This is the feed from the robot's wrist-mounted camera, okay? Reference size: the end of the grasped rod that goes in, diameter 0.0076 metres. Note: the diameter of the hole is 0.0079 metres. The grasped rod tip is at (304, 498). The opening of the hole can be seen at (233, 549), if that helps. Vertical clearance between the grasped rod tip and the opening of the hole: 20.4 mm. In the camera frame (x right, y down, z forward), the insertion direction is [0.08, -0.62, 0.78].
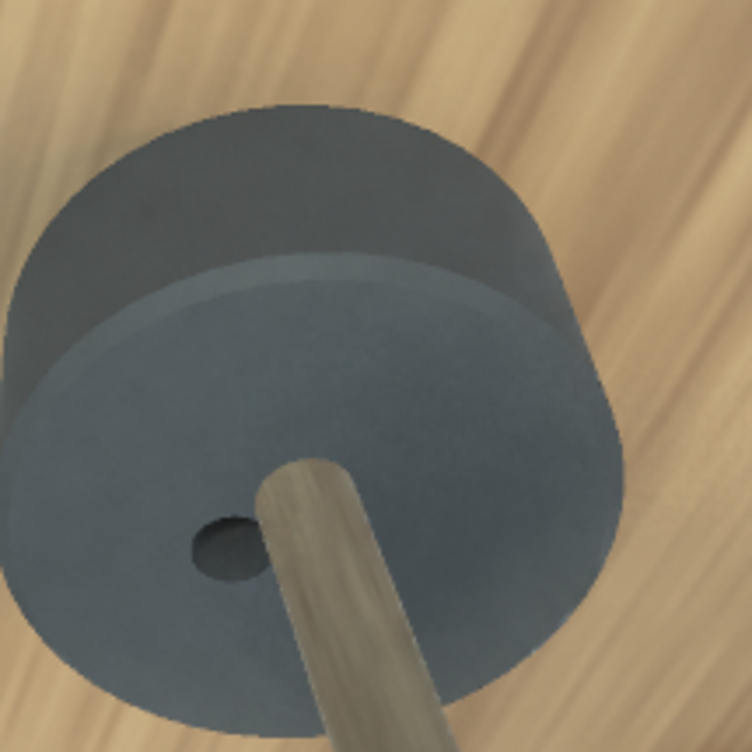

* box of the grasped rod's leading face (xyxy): [255, 458, 353, 536]
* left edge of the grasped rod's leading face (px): (254, 508)
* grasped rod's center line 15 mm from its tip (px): (352, 632)
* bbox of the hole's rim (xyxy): [190, 516, 276, 581]
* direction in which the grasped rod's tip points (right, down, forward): [-0.05, -0.62, 0.78]
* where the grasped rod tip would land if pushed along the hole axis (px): (282, 349)

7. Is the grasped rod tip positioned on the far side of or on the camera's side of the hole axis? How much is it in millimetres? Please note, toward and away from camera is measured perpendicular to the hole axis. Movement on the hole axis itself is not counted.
21.5 mm to the camera's side

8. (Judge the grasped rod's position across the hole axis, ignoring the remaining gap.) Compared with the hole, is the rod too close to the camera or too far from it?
Too close
